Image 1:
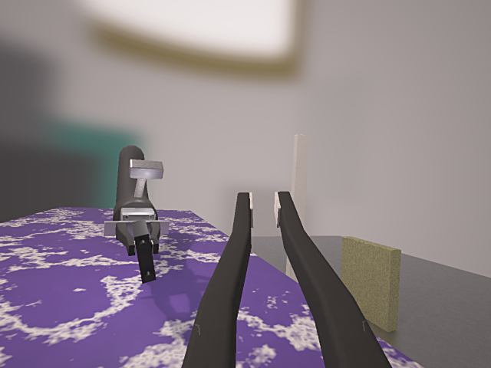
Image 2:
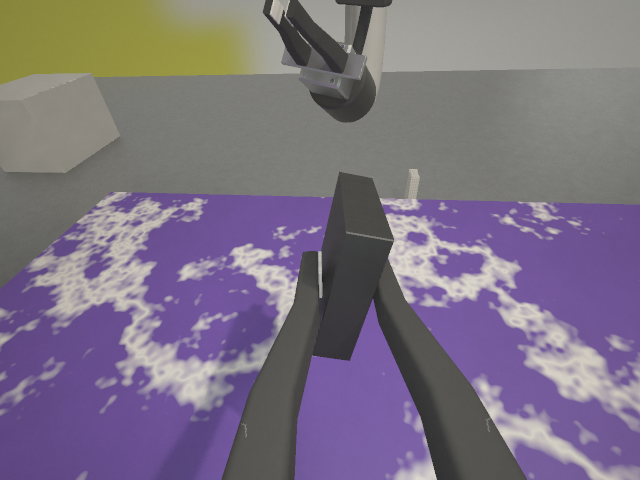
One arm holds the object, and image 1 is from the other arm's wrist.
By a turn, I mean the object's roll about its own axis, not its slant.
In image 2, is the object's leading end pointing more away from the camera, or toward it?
away

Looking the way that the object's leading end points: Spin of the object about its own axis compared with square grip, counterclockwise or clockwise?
clockwise

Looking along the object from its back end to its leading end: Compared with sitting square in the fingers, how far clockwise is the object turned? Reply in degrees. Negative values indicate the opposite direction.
12

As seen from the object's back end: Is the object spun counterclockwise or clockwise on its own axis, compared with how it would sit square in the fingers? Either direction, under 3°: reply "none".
clockwise

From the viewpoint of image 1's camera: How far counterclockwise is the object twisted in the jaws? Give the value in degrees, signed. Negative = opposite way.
12
